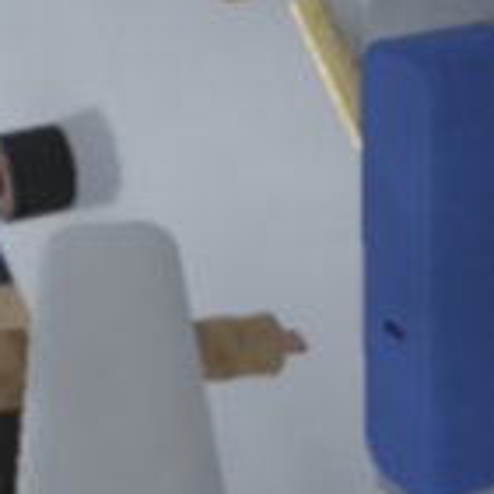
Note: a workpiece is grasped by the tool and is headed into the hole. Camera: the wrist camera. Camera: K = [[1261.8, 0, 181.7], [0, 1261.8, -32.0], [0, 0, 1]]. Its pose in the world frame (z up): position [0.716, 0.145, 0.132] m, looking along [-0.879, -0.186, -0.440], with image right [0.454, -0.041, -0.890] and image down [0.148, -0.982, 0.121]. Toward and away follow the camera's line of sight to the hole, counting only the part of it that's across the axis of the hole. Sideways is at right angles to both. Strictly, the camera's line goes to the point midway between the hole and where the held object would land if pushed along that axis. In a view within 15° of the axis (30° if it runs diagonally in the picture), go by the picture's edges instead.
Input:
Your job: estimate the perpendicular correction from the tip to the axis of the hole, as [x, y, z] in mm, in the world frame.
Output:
[0.5, -2.2, 0.0]

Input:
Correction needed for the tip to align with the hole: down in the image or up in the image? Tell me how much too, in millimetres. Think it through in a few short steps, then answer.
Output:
Tip at (301, 340), hole at (394, 330)
Gap along the axis ≈ 13.9 mm
Pushed straight in, it lands at (392, 313)
Its miss has a component of 17.0 px up in the image
Scale that way ≈ 8.06 px/mm
Offset = 17.0 / 8.06 = 2.1 mm
So: 2.1 mm down

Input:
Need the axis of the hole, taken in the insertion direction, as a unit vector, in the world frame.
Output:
[0.00, 0.00, -1.00]

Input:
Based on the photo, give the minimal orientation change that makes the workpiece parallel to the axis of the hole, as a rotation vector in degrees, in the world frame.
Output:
[10, 1, 0]

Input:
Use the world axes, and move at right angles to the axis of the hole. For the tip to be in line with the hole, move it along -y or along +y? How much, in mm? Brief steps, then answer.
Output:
Move down in the image ≈ 2.1 mm, along [0.52, -0.85, 0.00]
Move farther from the camera ≈ 0.7 mm, along [-0.85, -0.52, 0.00]
y: 2.1 × -0.85 + 0.7 × -0.52 = -2.1 mm
So: 2.1 mm -y

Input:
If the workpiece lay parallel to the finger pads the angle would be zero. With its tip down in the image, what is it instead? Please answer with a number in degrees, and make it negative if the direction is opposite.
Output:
+10

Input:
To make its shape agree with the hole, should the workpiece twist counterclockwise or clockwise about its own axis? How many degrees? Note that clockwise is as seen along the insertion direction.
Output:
Can't tell exactly from this view: somewhere between 32° clockwise and 24° counterclockwise. A closer look or another angle would help.

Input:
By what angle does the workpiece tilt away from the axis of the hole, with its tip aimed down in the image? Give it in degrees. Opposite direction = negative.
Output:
+9

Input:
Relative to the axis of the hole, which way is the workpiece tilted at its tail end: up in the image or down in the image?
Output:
Up

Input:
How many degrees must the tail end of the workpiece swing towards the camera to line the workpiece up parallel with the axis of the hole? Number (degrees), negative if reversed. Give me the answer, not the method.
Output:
-5

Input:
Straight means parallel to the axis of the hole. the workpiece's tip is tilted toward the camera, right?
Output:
no

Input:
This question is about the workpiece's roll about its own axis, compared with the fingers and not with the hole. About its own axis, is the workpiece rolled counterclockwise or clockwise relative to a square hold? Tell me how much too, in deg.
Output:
Hard to tell from this view: somewhere between 35° clockwise and 20° counterclockwise. A closer look or another angle would help.

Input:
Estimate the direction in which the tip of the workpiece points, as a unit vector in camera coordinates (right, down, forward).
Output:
[0.89, 0.05, 0.46]

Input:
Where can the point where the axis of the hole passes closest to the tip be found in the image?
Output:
(303, 358)
